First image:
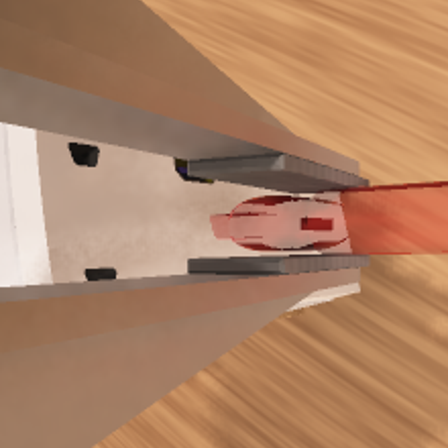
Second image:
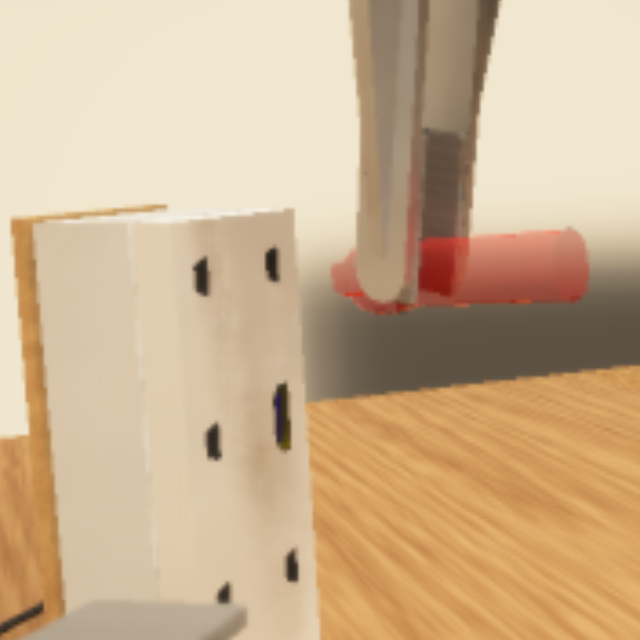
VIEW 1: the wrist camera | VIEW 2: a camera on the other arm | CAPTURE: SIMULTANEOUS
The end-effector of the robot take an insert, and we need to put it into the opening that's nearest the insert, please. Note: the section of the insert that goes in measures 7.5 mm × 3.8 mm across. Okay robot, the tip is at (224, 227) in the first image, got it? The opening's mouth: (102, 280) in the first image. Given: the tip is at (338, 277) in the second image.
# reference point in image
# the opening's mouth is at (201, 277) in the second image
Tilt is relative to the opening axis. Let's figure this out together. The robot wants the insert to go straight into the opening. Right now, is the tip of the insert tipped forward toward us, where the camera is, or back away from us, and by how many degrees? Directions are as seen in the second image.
Back away from us, 14 degrees.
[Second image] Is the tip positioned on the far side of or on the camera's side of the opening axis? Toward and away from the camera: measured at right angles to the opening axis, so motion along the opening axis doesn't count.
far side
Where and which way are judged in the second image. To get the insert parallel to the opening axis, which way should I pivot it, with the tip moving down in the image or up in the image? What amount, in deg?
up, 2°
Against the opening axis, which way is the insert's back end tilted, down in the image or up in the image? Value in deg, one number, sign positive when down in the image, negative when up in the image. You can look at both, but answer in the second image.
-2
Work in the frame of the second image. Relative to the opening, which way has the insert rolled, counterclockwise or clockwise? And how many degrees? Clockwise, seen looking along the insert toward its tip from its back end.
clockwise, 1°
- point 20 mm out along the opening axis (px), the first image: (171, 255)
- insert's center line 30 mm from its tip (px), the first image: (384, 220)
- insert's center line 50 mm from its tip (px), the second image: (543, 266)
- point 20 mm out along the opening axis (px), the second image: (280, 277)
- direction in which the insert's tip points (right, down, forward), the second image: [-0.72, 0.03, 0.69]
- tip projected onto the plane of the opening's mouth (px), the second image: (205, 277)
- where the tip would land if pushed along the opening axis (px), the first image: (101, 272)
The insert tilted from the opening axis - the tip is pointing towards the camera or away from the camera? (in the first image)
away
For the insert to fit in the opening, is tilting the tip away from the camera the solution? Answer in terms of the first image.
No
